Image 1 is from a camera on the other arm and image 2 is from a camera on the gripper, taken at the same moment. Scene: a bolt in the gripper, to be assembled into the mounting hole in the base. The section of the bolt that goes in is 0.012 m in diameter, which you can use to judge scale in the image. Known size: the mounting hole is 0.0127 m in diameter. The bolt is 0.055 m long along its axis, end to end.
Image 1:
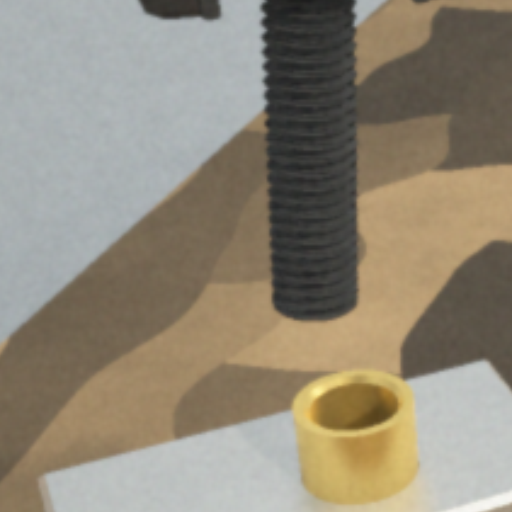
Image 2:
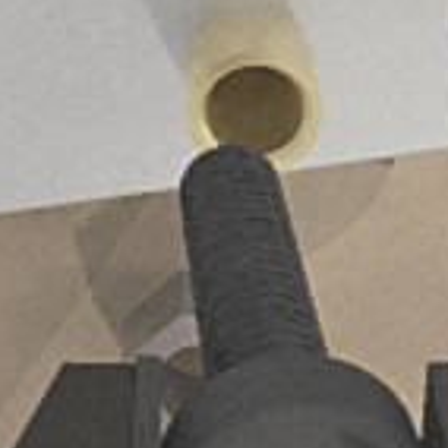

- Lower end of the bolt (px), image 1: (315, 302)
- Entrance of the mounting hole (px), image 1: (353, 402)
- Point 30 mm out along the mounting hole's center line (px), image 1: (335, 216)
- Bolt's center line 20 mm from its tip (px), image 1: (312, 168)
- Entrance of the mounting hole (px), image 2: (254, 114)
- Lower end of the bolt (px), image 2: (228, 188)
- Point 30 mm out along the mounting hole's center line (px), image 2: (268, 249)
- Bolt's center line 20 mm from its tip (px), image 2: (249, 288)
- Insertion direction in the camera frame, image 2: [0.00, -0.30, 0.95]
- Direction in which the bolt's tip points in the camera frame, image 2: [-0.07, -0.28, 0.96]
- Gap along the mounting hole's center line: 17.3 mm
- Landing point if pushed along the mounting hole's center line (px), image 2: (224, 115)
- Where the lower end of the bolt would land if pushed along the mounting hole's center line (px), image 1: (327, 407)

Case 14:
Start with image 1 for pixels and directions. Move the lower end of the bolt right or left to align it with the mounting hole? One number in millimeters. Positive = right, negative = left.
3.8

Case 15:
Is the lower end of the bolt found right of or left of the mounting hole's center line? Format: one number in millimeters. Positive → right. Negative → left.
-3.8

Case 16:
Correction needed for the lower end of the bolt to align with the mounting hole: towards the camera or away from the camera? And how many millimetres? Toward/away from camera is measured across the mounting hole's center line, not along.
0.5 mm away

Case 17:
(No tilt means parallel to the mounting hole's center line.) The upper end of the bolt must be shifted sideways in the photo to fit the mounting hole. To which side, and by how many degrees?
Left, 4°

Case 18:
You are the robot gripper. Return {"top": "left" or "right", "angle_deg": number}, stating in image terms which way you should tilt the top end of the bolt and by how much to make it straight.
{"top": "left", "angle_deg": 4}

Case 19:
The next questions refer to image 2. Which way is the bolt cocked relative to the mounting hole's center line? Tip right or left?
Left
